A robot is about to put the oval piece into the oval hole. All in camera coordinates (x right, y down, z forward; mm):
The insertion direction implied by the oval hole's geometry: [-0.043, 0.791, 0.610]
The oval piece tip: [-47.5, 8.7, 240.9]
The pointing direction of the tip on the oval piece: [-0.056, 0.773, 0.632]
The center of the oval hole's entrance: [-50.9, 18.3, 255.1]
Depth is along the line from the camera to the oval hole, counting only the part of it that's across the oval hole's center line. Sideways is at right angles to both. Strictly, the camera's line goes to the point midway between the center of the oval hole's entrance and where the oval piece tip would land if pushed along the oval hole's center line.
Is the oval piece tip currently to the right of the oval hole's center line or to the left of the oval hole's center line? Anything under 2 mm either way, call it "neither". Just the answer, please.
neither

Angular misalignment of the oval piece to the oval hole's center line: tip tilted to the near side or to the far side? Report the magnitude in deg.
2 degrees to the far side

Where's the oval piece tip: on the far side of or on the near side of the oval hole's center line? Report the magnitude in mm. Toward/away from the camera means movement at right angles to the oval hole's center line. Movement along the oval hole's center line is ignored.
5.7 mm to the near side
